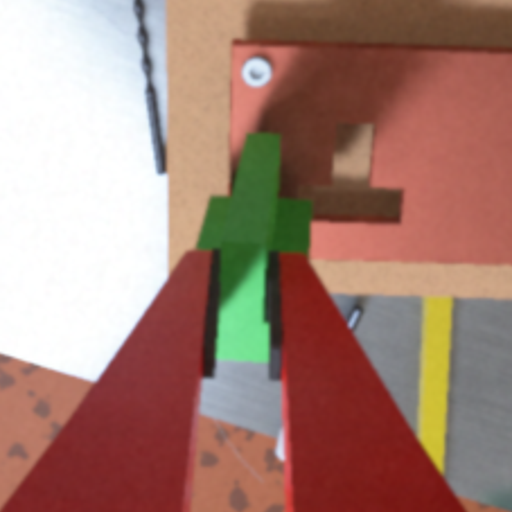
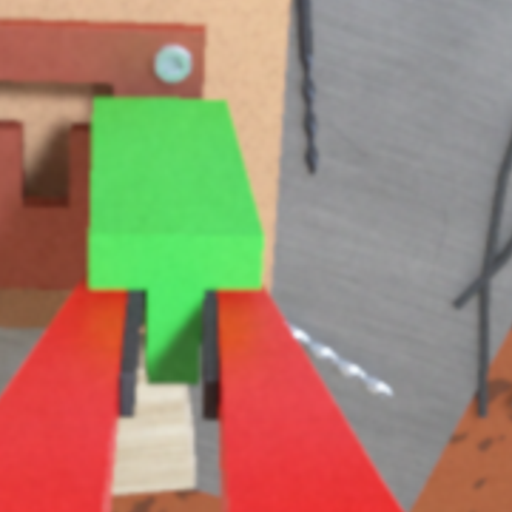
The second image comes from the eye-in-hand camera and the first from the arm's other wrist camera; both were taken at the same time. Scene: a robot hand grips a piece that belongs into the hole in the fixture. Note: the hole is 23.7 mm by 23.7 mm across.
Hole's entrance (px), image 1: [352, 174]
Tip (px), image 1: [261, 182]
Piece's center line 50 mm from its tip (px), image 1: [243, 291]
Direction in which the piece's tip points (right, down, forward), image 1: [0.08, -0.39, 0.92]
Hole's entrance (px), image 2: [45, 145]
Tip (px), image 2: [158, 160]
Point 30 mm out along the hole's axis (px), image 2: [24, 215]
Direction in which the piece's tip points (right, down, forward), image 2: [-0.05, -0.40, 0.92]
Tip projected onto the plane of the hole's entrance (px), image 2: [159, 148]
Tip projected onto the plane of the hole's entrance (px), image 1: [261, 172]
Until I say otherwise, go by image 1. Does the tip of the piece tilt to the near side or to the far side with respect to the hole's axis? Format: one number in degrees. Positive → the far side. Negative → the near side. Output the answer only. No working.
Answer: 1
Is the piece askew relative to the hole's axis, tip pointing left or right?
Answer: Right
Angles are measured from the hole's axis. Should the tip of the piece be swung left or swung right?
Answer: It should be swung left.
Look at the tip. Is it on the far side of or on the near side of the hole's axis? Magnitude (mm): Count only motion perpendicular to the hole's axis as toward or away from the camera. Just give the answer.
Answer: Near side, 3.1 mm
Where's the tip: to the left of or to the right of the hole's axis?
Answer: Left
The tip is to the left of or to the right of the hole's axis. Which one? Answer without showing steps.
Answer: Left
